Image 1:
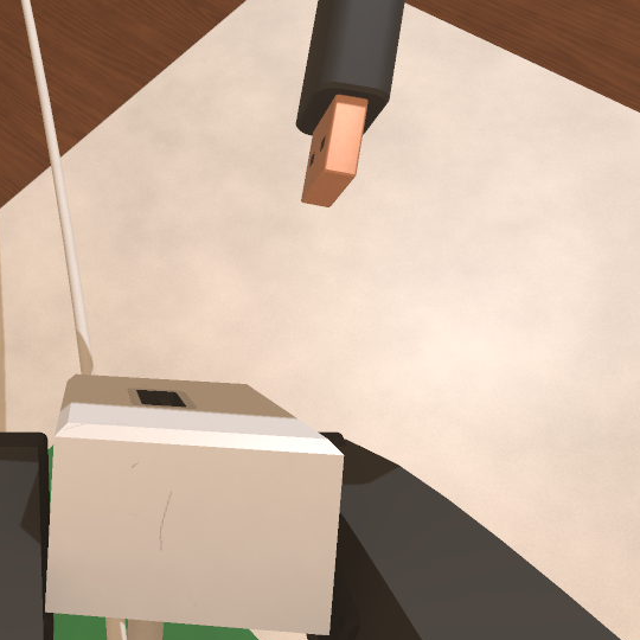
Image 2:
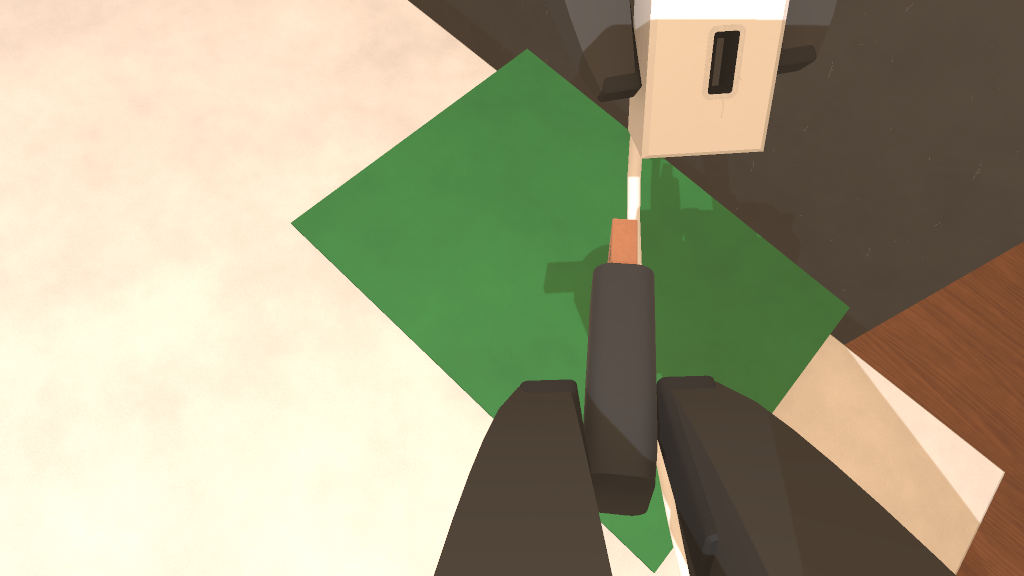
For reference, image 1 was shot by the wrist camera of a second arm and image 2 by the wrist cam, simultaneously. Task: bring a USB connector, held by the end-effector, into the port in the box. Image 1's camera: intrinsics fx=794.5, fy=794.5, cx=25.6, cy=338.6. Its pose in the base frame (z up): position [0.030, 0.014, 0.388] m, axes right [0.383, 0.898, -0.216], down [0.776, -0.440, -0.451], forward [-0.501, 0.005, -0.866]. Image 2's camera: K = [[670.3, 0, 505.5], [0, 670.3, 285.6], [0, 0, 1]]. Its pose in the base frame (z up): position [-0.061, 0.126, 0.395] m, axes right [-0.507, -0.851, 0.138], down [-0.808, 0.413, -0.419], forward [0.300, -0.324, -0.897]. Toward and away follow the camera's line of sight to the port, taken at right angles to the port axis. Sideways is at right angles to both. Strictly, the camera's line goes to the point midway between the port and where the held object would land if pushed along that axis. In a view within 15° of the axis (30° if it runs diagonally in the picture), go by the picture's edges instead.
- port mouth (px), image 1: [159, 397]
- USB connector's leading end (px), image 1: [326, 190]
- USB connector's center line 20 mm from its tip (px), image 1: [347, 67]
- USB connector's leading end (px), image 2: [622, 240]
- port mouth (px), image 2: [723, 63]
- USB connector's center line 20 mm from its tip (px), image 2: [620, 326]
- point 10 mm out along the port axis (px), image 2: [738, 78]
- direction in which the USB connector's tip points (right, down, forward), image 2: [0.12, -0.77, 0.62]
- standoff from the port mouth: 28.5 mm
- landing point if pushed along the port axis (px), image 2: [600, 176]
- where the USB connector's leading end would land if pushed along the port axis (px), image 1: [311, 384]
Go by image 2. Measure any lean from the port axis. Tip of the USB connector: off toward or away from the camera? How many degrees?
Toward, 9.2°
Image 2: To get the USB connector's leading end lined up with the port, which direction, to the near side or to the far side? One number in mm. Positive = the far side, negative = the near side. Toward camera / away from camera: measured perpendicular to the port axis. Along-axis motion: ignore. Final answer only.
-7.3
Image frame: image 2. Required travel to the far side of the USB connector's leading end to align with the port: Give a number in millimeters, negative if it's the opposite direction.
-7.3
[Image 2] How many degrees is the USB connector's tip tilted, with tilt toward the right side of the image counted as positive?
16.3°
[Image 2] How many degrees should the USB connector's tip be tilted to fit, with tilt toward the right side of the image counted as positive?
-16.3°
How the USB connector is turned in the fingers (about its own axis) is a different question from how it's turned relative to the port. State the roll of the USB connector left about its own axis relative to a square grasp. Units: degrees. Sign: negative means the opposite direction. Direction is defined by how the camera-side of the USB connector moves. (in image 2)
+1.9
